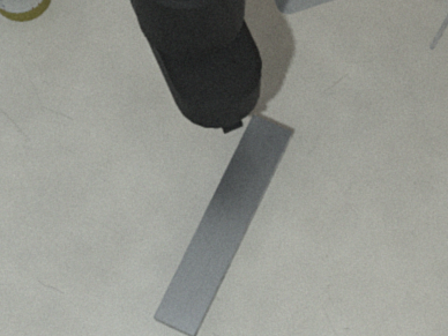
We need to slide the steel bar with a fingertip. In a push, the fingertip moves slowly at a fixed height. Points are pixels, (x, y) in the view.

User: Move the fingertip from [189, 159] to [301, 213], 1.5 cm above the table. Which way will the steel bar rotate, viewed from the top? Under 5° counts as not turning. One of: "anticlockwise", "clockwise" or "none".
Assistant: clockwise
